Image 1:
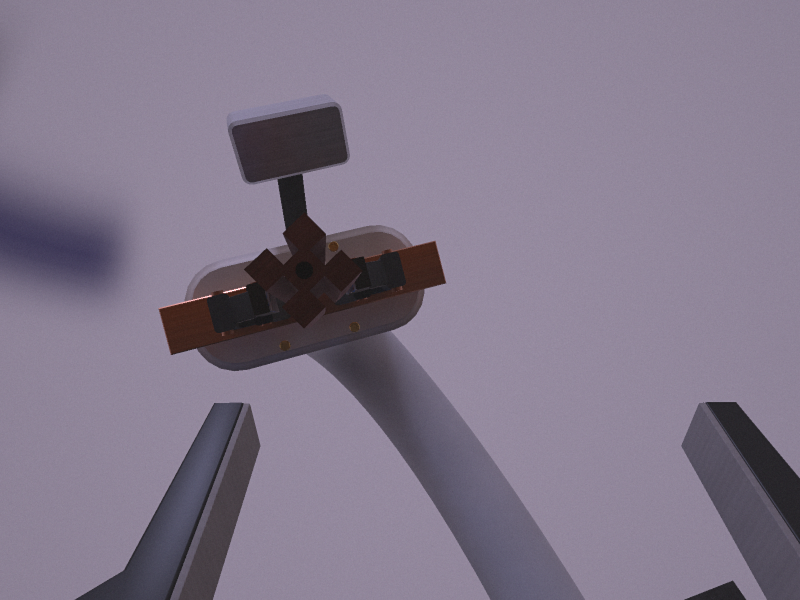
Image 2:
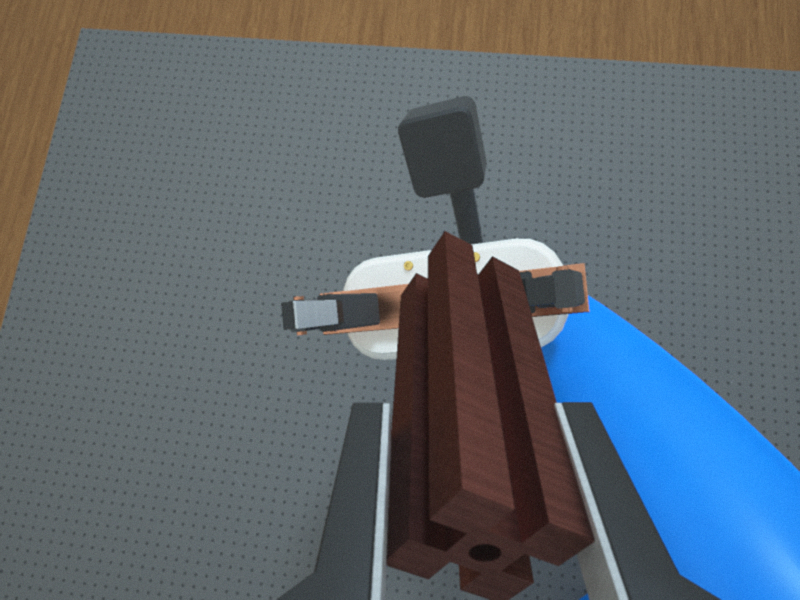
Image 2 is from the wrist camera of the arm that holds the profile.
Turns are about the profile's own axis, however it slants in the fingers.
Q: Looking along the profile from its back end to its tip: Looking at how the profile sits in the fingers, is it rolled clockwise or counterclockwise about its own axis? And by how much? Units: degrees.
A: 30° clockwise
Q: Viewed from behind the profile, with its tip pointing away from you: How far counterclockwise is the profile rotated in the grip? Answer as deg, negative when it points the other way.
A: -30
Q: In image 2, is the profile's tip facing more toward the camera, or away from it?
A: Away
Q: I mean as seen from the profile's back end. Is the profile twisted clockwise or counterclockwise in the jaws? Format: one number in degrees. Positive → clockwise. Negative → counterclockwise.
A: 30
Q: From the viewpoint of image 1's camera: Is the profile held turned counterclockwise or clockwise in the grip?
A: Counterclockwise
